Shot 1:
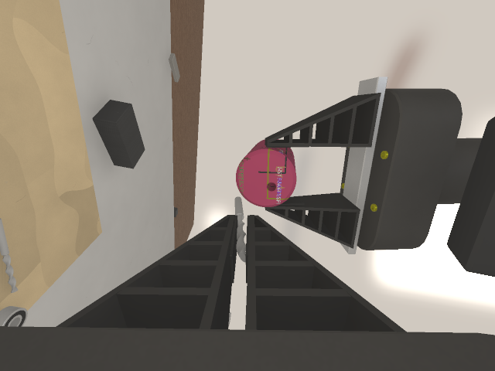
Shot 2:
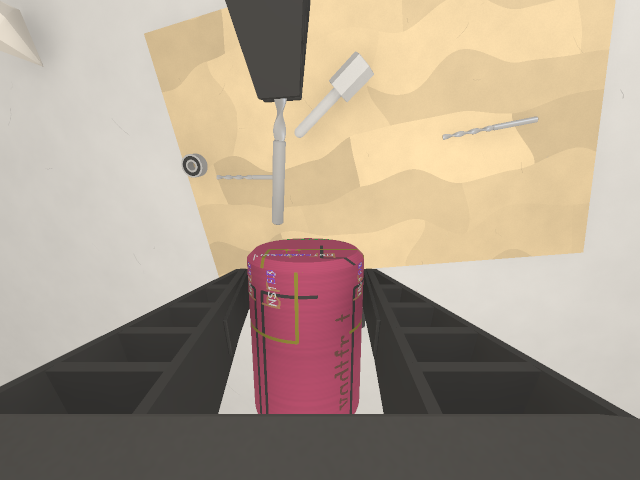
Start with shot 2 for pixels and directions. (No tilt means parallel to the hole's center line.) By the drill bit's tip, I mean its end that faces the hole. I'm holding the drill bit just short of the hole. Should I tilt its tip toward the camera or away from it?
Toward the camera.

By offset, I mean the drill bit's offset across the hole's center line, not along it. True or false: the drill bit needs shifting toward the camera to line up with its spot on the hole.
True

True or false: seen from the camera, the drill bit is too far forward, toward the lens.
False

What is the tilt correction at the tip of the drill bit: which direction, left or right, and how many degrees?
Right, 3.1°

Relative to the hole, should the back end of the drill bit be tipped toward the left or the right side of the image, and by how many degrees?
Toward the left side, 3.1 degrees

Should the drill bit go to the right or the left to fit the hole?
It should go to the right.

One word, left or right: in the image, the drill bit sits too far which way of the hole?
left
